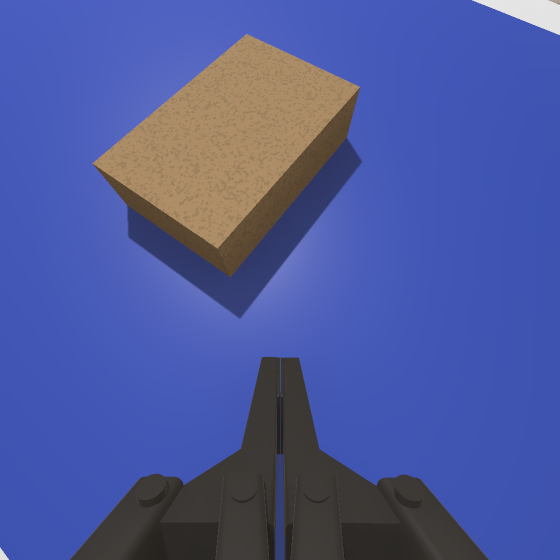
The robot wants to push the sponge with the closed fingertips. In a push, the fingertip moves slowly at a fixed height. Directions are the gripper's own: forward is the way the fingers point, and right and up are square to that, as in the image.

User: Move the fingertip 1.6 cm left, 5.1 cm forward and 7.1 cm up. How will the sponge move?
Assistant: It slides, and turns clockwise by about 15° (seen from above).
